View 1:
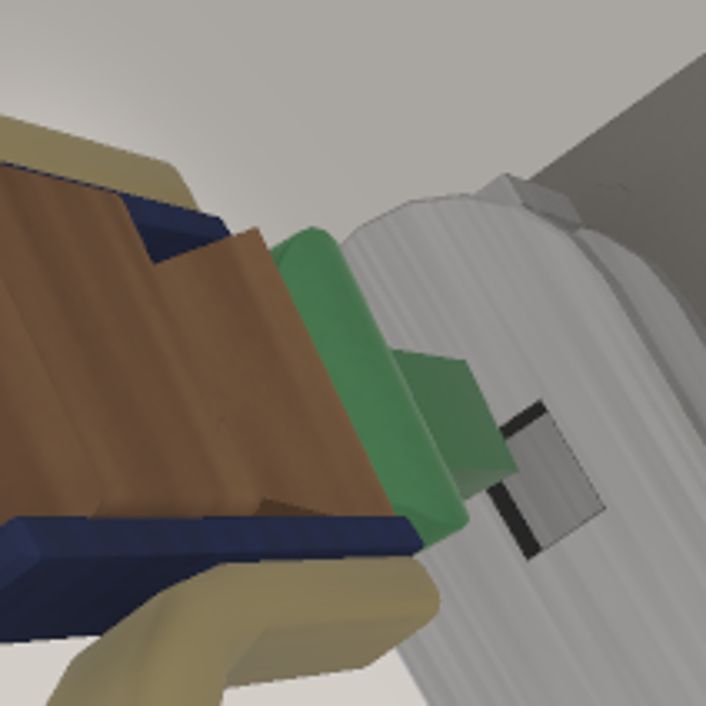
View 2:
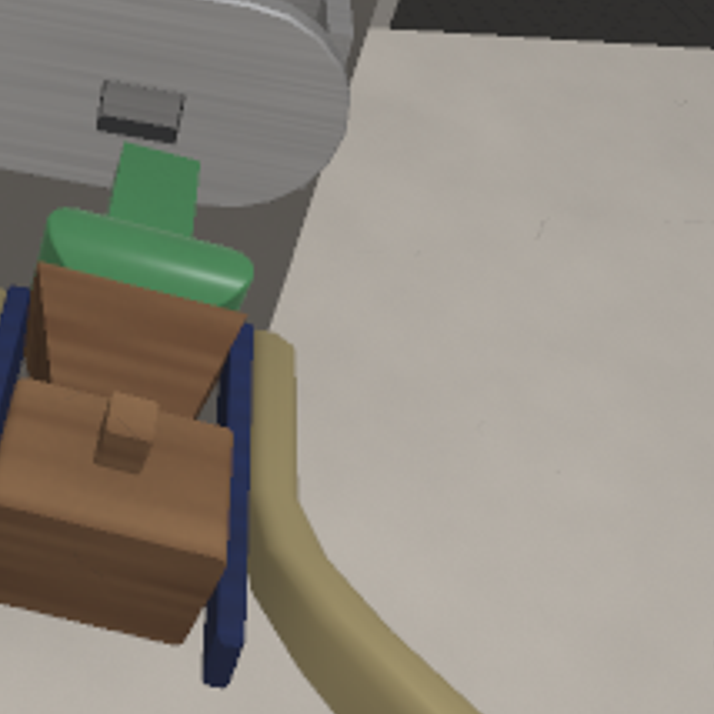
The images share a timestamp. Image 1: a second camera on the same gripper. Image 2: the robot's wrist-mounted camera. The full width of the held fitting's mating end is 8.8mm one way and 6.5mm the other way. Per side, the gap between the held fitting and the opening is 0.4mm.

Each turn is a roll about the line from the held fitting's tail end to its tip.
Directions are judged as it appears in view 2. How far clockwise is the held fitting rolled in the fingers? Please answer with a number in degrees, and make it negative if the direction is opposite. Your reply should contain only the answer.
7

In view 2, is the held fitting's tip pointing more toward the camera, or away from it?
away
